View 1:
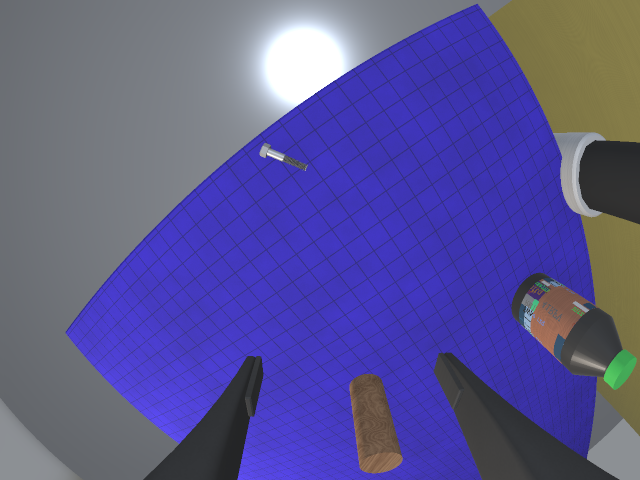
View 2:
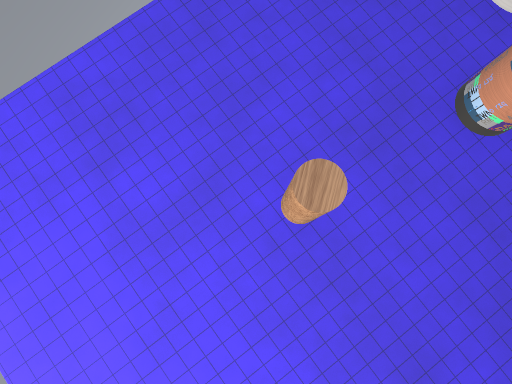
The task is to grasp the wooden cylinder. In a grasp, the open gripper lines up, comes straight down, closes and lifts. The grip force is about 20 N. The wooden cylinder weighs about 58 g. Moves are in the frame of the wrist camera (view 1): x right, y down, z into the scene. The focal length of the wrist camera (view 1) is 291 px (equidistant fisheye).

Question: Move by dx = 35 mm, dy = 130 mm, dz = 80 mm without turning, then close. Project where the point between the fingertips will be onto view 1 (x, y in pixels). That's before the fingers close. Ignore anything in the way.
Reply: (378, 460)

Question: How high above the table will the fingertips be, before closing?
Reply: 94 mm

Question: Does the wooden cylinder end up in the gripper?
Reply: Yes

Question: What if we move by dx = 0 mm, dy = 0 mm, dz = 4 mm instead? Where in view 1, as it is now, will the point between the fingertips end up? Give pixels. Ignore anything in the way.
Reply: (351, 363)

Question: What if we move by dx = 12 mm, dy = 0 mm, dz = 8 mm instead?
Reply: (377, 358)

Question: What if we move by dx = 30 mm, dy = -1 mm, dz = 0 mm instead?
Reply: (424, 360)

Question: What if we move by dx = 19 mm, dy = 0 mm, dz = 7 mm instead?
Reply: (395, 358)

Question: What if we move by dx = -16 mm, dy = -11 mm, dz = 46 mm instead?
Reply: (313, 313)

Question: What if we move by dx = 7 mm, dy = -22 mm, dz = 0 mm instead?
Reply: (370, 314)

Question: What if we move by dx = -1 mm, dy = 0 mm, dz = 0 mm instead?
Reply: (349, 367)
